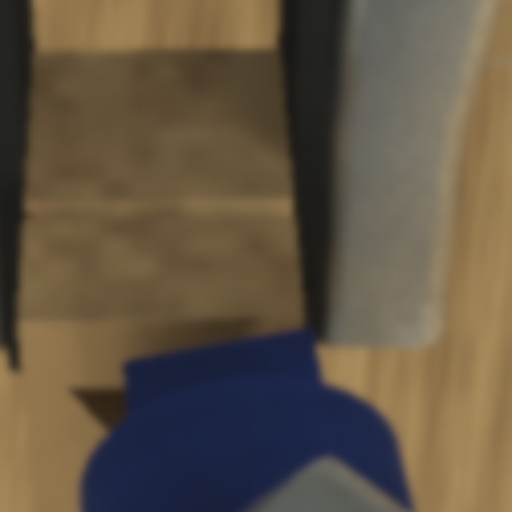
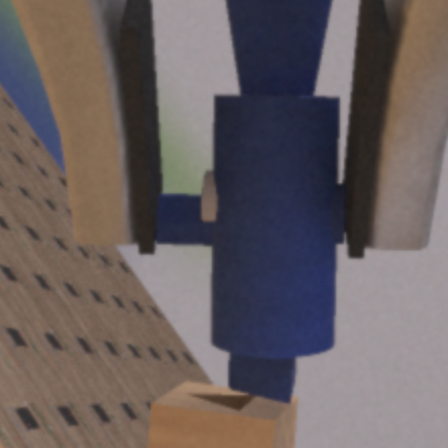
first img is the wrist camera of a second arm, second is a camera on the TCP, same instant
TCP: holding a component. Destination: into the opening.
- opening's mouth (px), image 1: (162, 423)
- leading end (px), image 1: (223, 376)
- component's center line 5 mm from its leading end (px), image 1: (236, 453)
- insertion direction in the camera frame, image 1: [-0.02, -0.67, 0.75]
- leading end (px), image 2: (271, 392)
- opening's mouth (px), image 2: (227, 399)
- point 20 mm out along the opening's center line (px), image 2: (239, 251)
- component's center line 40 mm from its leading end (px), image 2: (277, 83)
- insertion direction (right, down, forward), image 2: [-0.08, 1.00, -0.01]
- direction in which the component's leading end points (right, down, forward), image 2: [-0.02, 1.00, 0.07]
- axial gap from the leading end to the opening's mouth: 2.5 mm
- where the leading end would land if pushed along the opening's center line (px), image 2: (270, 411)
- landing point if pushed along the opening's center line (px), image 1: (221, 340)
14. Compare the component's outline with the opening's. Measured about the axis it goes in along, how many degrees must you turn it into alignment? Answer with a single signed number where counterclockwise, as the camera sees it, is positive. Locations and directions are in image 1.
-8 degrees
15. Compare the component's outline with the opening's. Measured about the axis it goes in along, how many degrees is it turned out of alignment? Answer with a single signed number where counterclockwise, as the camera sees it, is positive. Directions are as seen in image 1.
+8 degrees
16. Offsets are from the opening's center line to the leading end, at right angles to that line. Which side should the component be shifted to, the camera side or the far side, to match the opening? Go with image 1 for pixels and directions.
The far side, 6.5 mm.
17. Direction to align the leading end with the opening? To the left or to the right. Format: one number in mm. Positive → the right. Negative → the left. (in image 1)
-3.3
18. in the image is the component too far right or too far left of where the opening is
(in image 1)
too far right
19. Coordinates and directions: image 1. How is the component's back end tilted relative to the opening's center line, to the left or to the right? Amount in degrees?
right, 5°
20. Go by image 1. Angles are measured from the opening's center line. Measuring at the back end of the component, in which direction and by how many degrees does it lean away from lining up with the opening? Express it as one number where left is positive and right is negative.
-5°
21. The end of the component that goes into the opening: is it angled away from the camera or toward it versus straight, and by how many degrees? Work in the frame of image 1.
Toward the camera, 2°
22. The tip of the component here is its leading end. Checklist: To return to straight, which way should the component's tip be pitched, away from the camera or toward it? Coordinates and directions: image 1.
The tip should be pitched 2° away from the camera.
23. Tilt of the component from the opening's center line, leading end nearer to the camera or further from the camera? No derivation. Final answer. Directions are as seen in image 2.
further
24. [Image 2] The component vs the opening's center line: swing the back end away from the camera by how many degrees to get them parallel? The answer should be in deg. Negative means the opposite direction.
+5
